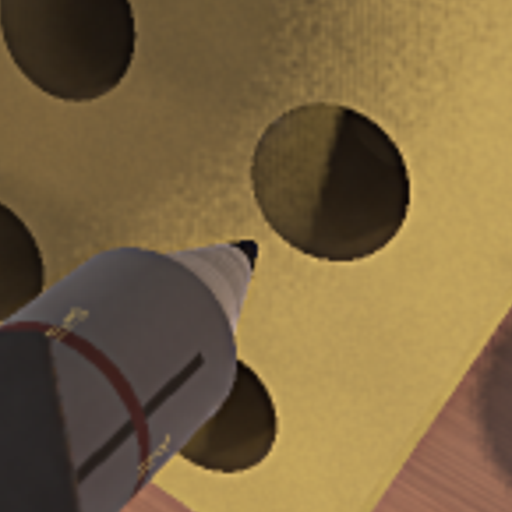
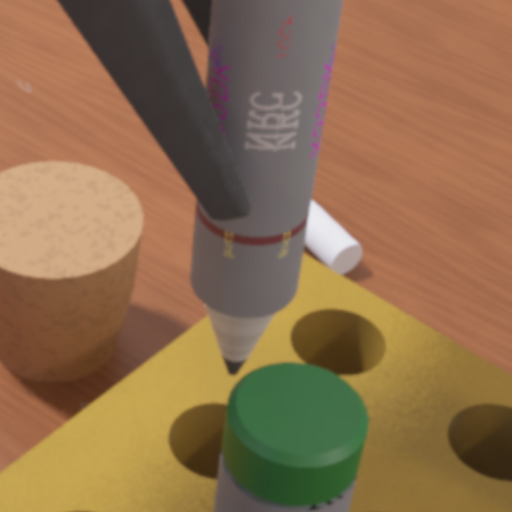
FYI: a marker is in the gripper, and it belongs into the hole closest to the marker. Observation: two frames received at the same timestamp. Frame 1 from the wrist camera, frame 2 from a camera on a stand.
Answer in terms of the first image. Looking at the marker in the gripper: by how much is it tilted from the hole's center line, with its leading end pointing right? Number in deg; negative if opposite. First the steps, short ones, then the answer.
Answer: Leading end at [250, 248]
30 mm back along its center line: [89, 389]
If it were straight, that would be at [89, 396]
The difference has a component of 0.7 px right
At about 11.8 px/mm, that's 0.7 / 11.8 = 0.1 mm
Its back end leans asin(0.1 / 30) = 0° that way
Answer: 0
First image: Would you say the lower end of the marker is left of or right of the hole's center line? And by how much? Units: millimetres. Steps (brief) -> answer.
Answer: Leading end at [250, 248], hole at [328, 184]
Gap along the axis ≈ 17.3 mm
Pushed straight in, it lands at [320, 184]
Its miss has a component of 8.0 px left
Scale that way ≈ 9.37 px/mm
Offset = 8.0 / 9.37 = 0.9 mm
Answer: left, 0.9 mm
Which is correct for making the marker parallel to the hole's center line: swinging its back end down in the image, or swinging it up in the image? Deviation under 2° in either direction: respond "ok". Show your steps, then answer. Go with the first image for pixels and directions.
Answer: Leading end at [250, 248]
30 mm back along its center line: [89, 389]
If it were straight, that would be at [89, 396]
The difference has a component of 6.9 px up in the image
At about 11.01 px/mm, that's 6.9 / 11.01 = 0.6 mm
Its back end leans asin(0.6 / 30) = 1° that way, so its leading end points down in the image
Answer: ok
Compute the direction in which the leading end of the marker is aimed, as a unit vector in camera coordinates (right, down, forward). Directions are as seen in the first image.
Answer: [0.51, -0.41, 0.76]
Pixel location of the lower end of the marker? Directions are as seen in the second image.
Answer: [232, 372]
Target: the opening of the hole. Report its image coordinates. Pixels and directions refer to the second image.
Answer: [218, 440]
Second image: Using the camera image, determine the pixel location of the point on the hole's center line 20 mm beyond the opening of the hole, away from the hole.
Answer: [228, 359]
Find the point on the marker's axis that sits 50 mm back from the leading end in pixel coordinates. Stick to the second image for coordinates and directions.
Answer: [261, 126]
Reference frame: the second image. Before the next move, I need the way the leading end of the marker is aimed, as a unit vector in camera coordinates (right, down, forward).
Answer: [0.04, 0.71, 0.70]
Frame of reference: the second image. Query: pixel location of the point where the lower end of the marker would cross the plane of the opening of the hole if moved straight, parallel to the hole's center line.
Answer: [223, 441]
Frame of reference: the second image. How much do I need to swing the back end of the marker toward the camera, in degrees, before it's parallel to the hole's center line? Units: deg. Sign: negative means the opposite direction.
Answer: -1
